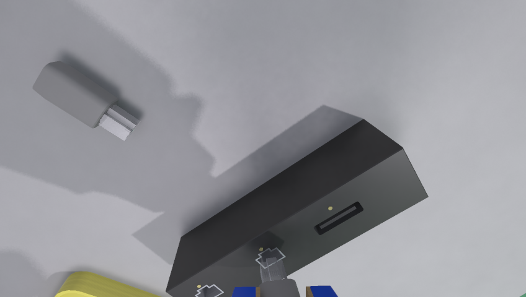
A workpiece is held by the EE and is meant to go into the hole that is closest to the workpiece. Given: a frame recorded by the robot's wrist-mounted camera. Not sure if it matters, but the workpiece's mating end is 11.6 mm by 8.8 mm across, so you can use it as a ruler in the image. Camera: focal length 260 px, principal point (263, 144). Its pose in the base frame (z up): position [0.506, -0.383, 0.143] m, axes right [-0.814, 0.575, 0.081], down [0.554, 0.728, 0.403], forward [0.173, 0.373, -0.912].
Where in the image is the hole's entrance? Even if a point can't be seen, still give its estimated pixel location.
(270, 258)
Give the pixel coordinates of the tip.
(271, 265)
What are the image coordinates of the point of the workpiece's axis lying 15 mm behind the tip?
(276, 290)
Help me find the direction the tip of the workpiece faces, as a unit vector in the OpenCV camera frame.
[-0.15, -0.35, 0.92]
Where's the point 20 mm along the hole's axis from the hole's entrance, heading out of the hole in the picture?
(275, 292)
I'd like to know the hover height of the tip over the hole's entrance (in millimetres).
3.5 mm
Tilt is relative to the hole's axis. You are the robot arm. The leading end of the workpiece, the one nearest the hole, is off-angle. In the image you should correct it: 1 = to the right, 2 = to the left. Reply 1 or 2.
1
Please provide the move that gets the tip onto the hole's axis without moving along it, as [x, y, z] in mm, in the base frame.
[-0.9, -1.1, 0.0]
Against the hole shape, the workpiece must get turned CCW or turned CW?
CCW
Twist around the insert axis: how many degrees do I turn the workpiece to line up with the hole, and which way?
35°, counterclockwise
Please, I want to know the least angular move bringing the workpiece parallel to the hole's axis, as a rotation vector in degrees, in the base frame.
[0, 5, 0]
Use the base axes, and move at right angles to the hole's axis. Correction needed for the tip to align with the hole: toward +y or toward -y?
-y
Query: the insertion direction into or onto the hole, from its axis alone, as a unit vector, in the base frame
[0.00, 0.00, -1.00]
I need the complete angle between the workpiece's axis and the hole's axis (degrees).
5°
